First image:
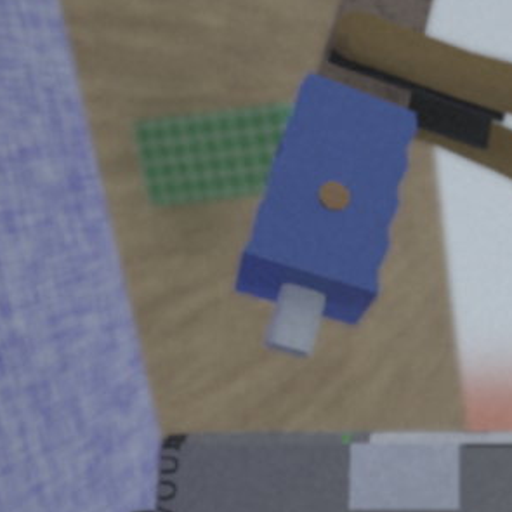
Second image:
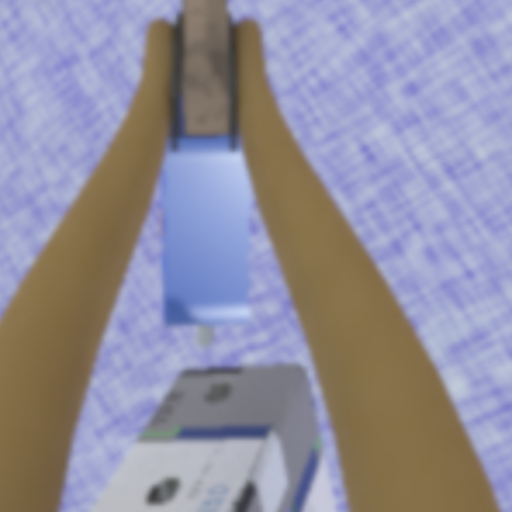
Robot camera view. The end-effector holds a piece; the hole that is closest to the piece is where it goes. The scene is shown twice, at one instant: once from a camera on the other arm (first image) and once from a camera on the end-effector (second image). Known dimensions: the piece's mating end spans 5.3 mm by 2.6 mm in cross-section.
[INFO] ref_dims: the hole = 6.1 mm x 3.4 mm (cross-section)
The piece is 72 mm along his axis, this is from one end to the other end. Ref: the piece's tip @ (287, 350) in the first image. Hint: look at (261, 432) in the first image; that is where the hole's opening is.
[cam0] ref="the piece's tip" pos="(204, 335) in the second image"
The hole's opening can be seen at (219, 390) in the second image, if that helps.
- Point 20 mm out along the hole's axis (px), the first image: (271, 255)
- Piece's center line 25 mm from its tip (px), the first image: (338, 171)
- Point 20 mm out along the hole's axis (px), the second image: (191, 253)
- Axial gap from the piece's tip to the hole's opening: 9 mm
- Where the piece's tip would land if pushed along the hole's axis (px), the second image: (217, 399)
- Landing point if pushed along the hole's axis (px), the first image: (283, 432)
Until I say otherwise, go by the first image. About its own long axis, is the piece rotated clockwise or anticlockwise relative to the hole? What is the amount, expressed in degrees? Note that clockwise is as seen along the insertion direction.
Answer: Anticlockwise, 20°
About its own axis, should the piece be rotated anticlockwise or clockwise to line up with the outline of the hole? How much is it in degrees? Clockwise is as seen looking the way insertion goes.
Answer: Clockwise, 20°
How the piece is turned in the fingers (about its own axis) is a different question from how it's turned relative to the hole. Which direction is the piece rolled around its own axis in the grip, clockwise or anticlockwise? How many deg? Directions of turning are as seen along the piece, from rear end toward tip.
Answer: Anticlockwise, 3°
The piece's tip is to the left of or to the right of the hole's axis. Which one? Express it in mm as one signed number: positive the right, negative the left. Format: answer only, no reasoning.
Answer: 2
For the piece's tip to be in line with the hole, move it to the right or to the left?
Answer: Left
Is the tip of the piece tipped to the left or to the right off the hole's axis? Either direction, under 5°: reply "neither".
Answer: Left
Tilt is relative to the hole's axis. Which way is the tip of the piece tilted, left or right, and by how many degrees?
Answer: Left, 13 degrees
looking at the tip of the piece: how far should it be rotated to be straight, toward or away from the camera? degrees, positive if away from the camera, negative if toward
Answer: +12°
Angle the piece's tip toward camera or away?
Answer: away
